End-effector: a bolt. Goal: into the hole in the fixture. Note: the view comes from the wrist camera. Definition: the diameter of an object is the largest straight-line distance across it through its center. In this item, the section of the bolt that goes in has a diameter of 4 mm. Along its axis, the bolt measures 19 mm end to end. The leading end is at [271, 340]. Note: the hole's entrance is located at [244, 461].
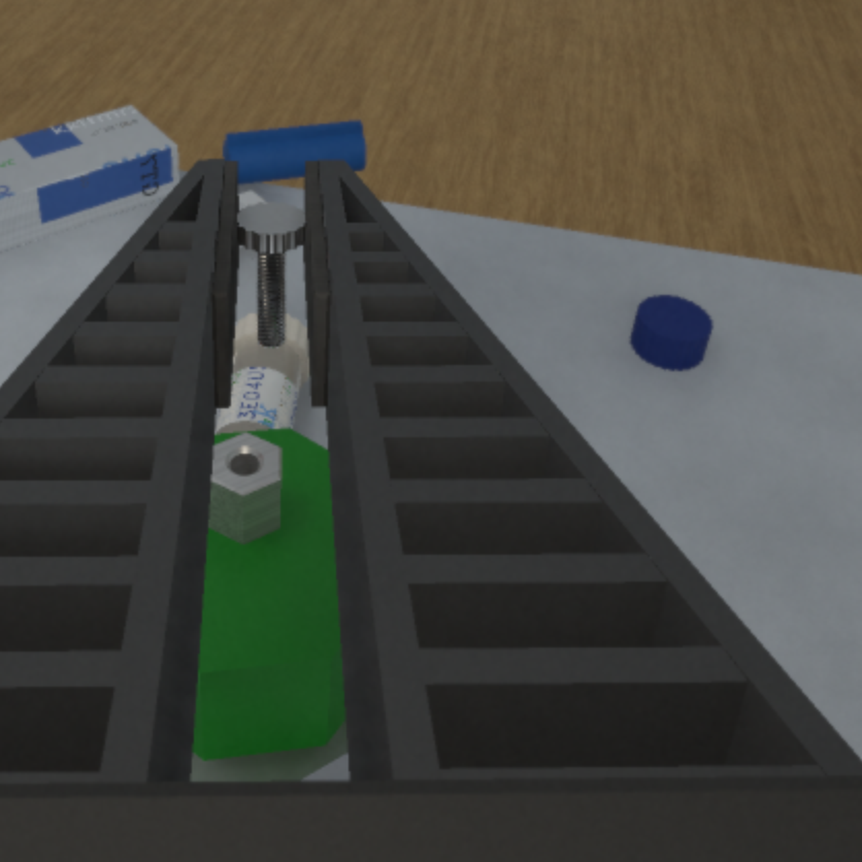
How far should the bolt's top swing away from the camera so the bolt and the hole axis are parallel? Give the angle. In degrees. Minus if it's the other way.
-7
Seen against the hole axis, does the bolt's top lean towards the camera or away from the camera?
Away
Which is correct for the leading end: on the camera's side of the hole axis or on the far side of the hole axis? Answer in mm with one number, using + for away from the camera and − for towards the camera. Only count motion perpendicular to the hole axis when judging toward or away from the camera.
-3.7
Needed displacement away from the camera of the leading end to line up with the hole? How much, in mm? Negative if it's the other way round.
+3.7
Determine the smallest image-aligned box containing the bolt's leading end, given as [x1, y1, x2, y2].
[256, 332, 285, 348]
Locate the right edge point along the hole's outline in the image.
[259, 461]
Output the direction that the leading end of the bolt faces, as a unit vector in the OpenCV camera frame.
[-0.01, 0.90, 0.43]
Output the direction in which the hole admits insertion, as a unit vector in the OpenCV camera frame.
[-0.02, 0.84, 0.54]
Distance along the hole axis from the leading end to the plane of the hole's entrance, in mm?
27.7 mm
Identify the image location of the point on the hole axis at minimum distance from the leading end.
[243, 323]
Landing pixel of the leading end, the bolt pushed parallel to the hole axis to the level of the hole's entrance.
[269, 479]
